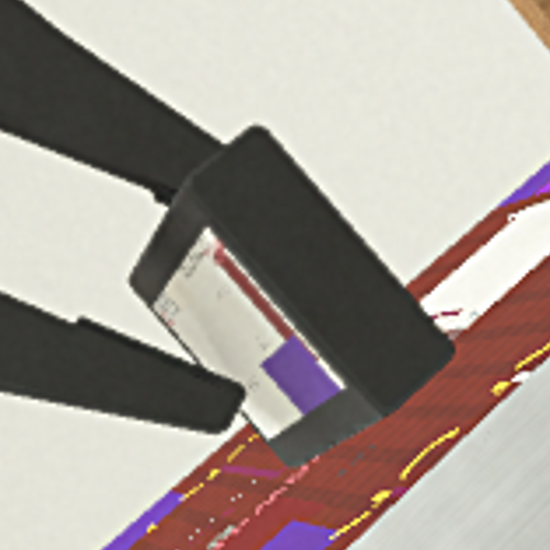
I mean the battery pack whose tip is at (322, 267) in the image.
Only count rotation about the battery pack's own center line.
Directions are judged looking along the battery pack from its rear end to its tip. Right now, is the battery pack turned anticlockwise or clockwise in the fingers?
Anticlockwise

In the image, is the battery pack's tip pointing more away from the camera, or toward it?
Toward

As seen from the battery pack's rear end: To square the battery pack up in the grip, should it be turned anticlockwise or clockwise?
Clockwise
